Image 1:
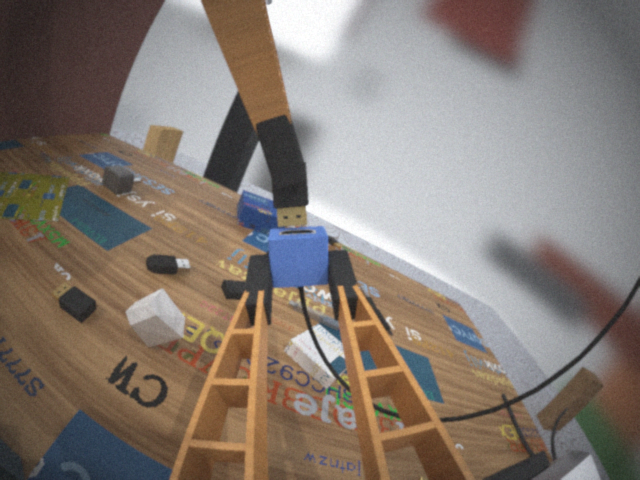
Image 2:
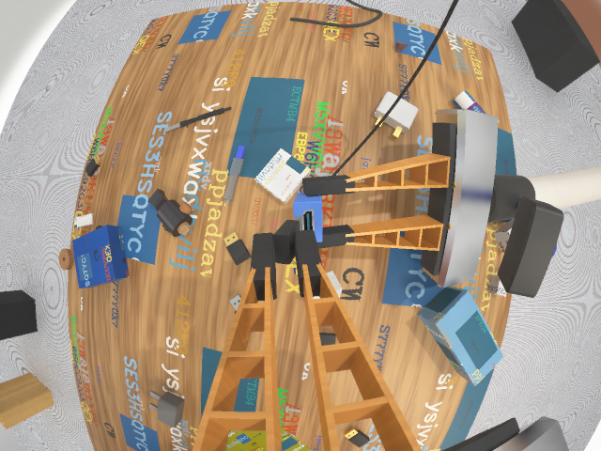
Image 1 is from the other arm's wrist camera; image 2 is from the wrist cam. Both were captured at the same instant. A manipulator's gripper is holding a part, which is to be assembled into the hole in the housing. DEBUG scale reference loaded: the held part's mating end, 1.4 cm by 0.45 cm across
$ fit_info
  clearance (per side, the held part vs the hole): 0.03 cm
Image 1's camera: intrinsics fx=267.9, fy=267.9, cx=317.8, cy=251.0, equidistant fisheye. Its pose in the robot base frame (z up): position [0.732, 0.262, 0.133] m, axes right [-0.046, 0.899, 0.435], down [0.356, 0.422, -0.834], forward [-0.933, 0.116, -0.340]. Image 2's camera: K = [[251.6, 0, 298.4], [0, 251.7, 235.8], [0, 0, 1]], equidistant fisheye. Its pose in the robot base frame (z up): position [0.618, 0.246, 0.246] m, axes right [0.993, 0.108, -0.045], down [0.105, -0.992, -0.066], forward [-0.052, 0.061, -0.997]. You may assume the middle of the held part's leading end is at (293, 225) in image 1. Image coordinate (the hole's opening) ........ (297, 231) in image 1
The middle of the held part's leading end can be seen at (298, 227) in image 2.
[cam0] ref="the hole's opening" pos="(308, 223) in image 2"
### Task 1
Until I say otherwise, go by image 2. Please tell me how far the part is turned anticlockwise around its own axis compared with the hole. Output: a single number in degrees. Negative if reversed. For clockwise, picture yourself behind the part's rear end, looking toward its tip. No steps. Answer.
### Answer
-1
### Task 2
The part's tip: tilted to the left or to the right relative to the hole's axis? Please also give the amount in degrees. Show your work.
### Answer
Tip at (298, 227)
20 mm back along its center line: (287, 241)
If it were straight, that would be at (294, 240)
The difference has a component of 6.6 px to the left
At about 1.86 px/mm, that's 6.6 / 1.86 = 3.5 mm
Its rear end leans asin(3.5 / 20) = 10° that way, so its tip points to the right
So: Right, 10 deg
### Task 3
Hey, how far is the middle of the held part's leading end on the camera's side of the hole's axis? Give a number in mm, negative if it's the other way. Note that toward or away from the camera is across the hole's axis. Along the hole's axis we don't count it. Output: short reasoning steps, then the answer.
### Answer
Image 2: tip at (298, 227), hole at (308, 223)
Image 1: tip at (293, 225), hole at (297, 231)
Let g be the gap along the axis, d the offset away from image 2's camera, and s the offset to the right in image 2
s ≈ -5.5 mm
In image 2 it looks 3.5 mm out along the axis: 0.35 g + 0.93 d + 0.05 s = 3.5
In image 1 it looks 3.2 mm out along the axis: 0.96 g + 0.07 d - 0.27 s = 3.2
Solving: g = 1.5 mm, d = 3.5 mm
So: -3.5
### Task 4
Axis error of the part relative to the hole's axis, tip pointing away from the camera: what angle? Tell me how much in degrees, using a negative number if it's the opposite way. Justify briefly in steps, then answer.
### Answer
Tip at (298, 227)
20 mm back along its center line: (287, 241)
If it were straight, that would be at (294, 240)
The difference has a component of 2.4 px further from the camera
At about 1.68 px/mm, that's 2.4 / 1.68 = 1.4 mm
Its rear end leans asin(1.4 / 20) = 4° that way, so its tip points nearer to the camera
So: -4
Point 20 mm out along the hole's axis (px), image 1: (295, 188)
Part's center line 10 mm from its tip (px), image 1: (291, 204)
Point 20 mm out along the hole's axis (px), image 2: (306, 236)
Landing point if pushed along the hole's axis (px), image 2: (298, 226)
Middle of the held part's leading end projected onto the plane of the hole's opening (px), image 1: (293, 228)
